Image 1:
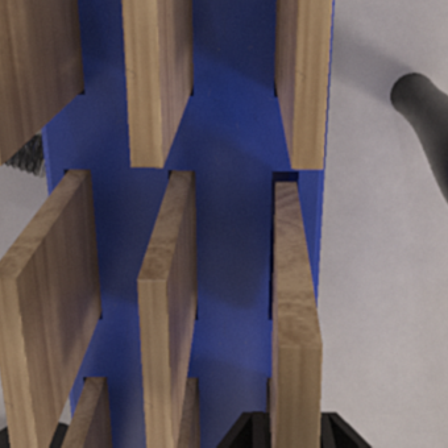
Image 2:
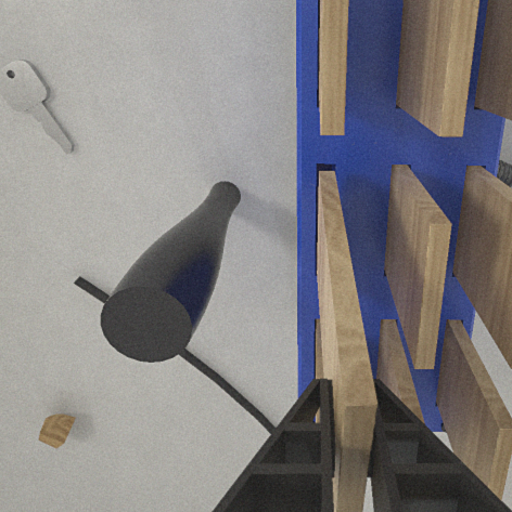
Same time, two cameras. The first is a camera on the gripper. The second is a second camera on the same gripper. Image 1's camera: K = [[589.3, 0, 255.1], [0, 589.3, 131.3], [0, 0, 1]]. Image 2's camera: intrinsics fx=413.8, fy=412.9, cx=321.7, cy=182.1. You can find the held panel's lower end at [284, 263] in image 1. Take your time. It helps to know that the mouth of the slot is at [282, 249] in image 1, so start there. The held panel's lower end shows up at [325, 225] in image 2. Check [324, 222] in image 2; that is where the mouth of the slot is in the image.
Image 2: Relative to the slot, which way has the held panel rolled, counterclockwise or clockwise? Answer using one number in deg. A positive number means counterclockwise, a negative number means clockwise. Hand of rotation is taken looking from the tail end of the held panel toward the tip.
0

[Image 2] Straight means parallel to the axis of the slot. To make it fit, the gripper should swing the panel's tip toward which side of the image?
Right

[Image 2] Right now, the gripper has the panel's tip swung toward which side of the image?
Left

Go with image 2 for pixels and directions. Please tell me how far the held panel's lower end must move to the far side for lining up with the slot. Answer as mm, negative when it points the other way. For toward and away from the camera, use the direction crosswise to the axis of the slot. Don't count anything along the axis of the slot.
1.1

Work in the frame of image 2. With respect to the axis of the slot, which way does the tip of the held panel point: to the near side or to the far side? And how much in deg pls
10 degrees to the near side

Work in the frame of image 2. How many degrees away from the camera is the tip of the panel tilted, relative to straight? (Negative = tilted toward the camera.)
-10°
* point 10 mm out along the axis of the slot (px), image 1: [285, 270]
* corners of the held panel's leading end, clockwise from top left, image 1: [275, 181], [296, 182], [291, 341], [272, 340]
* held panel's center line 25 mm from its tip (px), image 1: [286, 307]
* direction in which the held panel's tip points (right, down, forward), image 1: [0.03, -0.15, 0.99]
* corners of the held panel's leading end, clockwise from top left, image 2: [318, 170], [334, 170], [330, 272], [316, 272]
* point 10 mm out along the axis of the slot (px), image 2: [325, 234]
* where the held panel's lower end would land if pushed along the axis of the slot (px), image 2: [324, 219]
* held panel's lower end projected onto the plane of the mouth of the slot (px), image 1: [282, 253]
